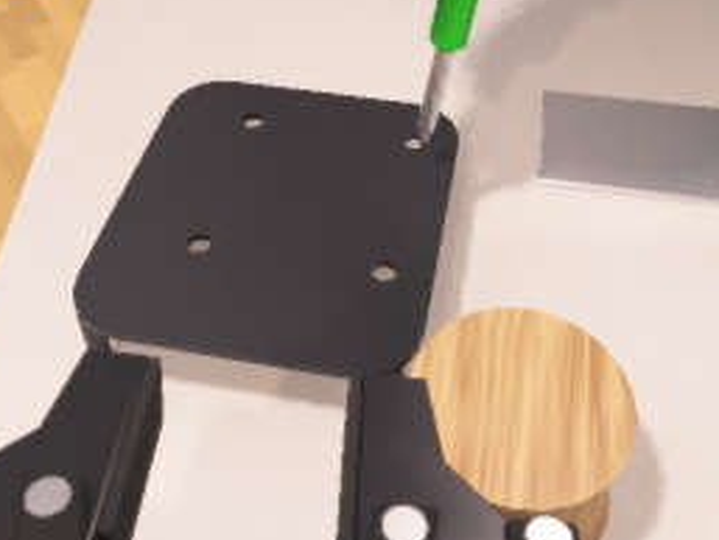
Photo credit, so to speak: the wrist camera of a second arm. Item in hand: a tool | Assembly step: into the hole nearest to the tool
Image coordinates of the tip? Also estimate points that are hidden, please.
[421, 146]
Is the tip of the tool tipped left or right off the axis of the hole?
left
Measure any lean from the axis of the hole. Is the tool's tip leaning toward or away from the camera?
It's leaning toward the camera.
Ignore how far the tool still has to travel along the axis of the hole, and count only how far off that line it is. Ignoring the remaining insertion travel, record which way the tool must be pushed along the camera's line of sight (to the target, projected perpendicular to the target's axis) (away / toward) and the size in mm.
Away, 9.5 mm
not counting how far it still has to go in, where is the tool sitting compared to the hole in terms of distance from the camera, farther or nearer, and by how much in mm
nearer, 9.5 mm
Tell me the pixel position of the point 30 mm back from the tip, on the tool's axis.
[447, 42]
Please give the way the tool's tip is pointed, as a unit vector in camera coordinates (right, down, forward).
[-0.16, 0.80, 0.58]
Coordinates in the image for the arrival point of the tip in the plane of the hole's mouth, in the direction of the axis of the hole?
[420, 167]
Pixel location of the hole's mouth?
[414, 141]
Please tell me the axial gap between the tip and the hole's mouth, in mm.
7.1 mm
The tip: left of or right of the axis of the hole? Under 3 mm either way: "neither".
neither
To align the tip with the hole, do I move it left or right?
left
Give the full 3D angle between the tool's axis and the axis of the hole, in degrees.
11 deg
